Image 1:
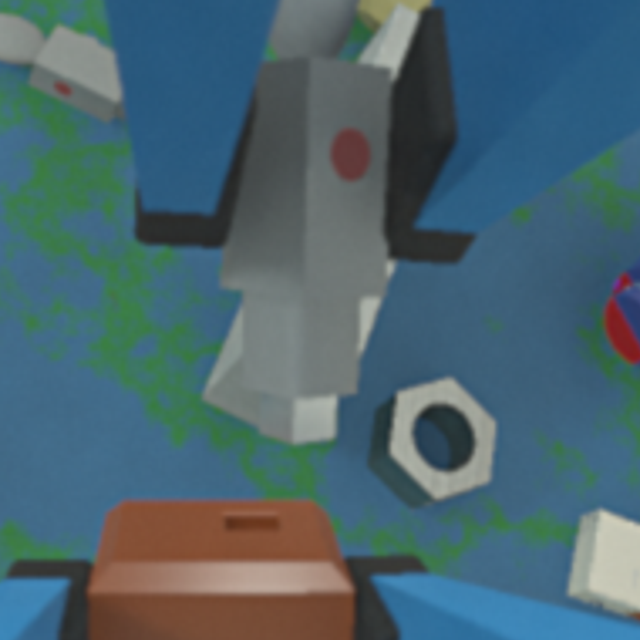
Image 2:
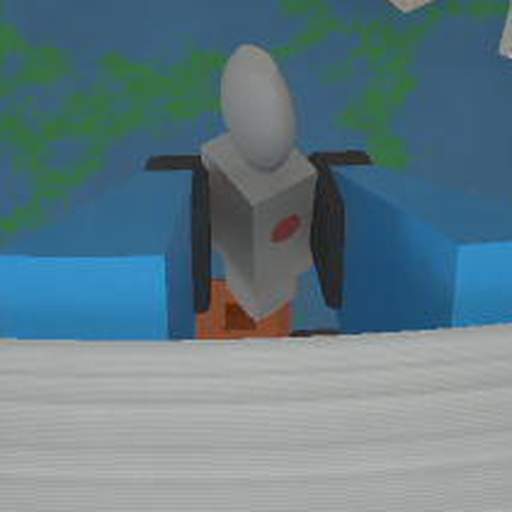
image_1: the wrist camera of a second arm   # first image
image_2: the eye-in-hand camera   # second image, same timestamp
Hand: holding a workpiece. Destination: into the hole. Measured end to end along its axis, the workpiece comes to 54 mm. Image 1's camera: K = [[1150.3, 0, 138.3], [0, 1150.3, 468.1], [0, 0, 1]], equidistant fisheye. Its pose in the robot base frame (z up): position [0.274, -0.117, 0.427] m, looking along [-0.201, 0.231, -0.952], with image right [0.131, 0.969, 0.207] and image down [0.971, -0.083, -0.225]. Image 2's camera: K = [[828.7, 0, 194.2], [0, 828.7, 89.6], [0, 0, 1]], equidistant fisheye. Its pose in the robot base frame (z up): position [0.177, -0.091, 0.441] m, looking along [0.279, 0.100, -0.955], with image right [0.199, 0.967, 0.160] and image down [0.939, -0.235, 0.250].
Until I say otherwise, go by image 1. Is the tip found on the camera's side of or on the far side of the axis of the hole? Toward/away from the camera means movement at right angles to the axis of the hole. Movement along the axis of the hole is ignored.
camera's side
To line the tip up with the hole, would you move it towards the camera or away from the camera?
away
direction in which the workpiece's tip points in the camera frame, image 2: [0.07, 0.73, 0.68]
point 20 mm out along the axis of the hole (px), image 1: (253, 332)
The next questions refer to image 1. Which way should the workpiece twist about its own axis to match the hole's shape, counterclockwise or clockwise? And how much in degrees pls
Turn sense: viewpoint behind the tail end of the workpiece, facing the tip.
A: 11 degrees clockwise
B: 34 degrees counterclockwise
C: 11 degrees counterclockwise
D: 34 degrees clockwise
D
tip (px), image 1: (296, 436)
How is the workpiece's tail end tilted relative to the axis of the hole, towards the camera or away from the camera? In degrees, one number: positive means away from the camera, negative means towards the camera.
+2
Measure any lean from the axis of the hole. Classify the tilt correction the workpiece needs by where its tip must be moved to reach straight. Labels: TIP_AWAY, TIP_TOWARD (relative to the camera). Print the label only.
TIP_AWAY
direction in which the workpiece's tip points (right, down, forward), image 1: [-0.01, 0.97, 0.24]
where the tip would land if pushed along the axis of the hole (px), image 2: (262, 332)
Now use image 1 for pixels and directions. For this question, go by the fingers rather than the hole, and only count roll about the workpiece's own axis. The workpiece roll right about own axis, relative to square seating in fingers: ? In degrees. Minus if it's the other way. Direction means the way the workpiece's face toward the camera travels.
+31
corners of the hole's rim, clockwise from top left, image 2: (224, 302), (255, 302), (255, 329), (223, 329)
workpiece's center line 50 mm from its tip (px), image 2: (256, 83)
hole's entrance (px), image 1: (252, 521)
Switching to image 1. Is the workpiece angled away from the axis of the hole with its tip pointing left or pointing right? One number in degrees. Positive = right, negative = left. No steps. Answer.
-1
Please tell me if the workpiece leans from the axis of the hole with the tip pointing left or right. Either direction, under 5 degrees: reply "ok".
ok
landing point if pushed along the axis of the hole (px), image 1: (294, 532)
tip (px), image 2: (260, 304)
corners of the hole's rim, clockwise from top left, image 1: (224, 513), (276, 513), (280, 530), (226, 530)
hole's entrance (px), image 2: (239, 316)
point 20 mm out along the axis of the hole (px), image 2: (232, 255)
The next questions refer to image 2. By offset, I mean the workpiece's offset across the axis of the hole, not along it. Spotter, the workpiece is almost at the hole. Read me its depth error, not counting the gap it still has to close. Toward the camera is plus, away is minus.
+4 mm
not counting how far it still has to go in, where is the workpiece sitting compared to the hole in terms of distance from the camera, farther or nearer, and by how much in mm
nearer, 4 mm
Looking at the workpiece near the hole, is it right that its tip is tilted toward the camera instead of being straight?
Yes
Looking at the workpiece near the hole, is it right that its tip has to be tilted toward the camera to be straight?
No
